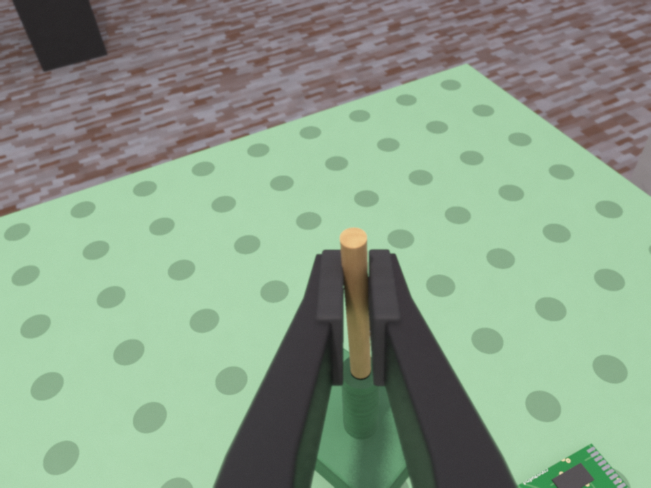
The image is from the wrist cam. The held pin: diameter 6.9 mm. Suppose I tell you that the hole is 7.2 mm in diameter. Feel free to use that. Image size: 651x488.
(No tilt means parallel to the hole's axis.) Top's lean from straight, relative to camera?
3° toward the camera.
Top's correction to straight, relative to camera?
3° away from the camera.
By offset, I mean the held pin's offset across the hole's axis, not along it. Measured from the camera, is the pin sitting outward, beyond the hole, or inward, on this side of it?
Inward
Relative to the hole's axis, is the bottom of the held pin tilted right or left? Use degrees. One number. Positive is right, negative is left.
1
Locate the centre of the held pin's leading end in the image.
(360, 369)
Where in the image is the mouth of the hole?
(360, 370)
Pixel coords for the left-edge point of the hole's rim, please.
(350, 370)
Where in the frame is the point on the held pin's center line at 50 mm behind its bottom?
(355, 281)
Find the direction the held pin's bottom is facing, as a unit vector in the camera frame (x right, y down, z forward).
[0.07, 0.65, 0.76]
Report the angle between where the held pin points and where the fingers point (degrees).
65°
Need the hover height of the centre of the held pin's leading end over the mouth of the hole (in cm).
0.28 cm
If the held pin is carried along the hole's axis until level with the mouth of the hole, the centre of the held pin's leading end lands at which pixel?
(360, 373)
